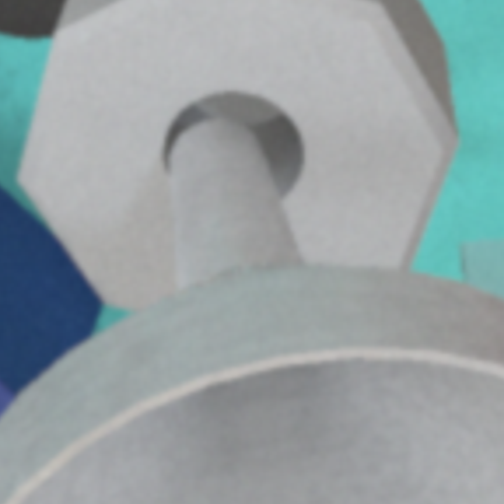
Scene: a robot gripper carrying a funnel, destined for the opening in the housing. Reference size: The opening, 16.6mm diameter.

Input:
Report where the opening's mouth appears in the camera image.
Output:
[233, 154]
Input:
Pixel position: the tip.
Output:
[216, 161]
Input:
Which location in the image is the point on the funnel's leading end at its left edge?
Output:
[169, 159]
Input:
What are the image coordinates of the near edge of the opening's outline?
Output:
[241, 91]
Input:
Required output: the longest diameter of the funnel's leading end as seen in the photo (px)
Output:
94 px
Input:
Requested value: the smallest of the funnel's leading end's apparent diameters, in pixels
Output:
81 px
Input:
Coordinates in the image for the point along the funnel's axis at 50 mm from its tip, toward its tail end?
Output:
[275, 439]
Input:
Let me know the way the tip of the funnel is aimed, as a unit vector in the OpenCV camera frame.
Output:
[-0.16, -0.40, 0.90]
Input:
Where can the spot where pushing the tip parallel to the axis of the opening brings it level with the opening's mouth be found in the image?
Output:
[217, 148]
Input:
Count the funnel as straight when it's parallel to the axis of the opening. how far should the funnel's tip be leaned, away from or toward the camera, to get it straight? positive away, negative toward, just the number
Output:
-2°
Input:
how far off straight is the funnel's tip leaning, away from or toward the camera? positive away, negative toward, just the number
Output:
+2°
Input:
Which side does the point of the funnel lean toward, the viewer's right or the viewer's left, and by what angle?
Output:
The viewer's left, 9°
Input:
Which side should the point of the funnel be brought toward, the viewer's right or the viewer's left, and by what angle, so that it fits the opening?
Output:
The viewer's right, 9°
